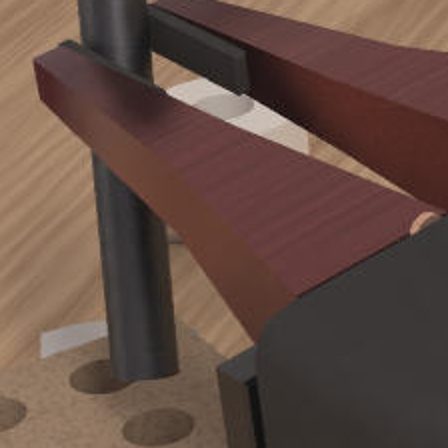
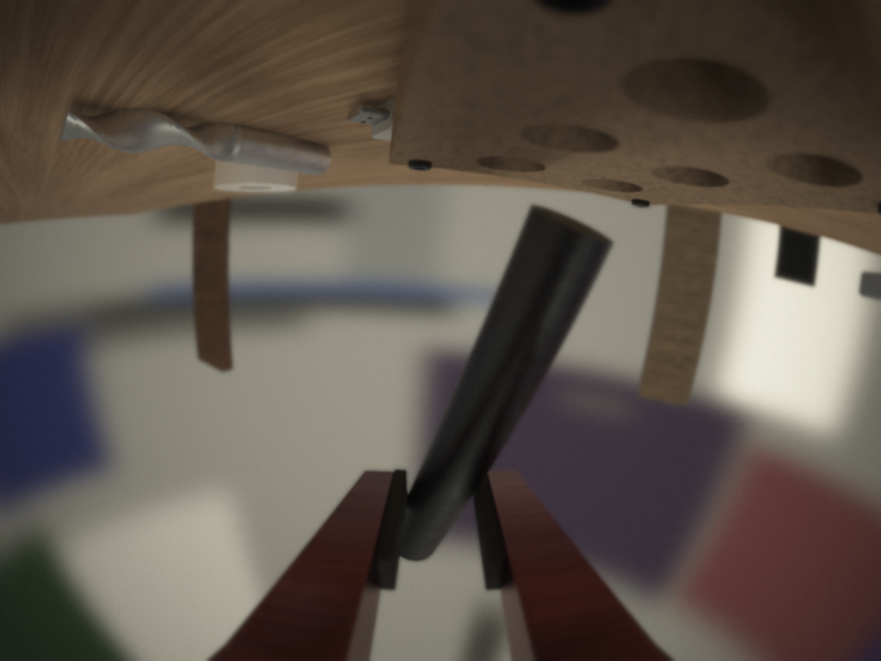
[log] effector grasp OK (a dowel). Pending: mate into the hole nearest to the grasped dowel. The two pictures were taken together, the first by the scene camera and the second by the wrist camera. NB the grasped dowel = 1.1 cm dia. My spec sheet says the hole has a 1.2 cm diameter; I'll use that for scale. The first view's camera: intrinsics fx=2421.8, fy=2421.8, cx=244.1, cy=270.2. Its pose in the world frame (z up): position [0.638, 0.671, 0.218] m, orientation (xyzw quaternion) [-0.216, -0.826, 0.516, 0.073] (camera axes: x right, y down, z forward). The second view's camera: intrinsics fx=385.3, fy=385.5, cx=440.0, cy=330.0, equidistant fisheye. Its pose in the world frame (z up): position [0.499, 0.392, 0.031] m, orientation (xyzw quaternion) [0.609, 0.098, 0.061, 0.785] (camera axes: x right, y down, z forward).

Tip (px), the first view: x=145, y=375
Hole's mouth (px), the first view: x=158, y=427
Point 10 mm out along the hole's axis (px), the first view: x=151, y=374
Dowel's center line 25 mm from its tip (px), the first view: x=131, y=221
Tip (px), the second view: x=572, y=223
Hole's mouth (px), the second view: x=570, y=139
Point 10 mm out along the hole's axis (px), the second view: x=564, y=219
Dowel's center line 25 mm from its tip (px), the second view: x=497, y=384
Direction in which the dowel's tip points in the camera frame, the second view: [0.30, -0.82, -0.48]
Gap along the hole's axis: 10.3 mm
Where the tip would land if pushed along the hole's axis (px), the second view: x=578, y=141
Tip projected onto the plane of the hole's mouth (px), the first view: x=153, y=430
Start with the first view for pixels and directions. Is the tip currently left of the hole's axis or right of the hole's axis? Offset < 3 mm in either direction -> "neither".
neither
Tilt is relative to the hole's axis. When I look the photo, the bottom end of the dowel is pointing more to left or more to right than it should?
left
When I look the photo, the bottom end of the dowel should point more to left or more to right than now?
right
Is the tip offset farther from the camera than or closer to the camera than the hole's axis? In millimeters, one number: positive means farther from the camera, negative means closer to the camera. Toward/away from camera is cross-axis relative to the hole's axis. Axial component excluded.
-0.6
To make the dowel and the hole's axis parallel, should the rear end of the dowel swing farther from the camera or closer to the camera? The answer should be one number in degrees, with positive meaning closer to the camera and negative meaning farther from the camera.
+20.5
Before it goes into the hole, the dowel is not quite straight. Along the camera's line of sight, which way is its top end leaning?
Away from the camera
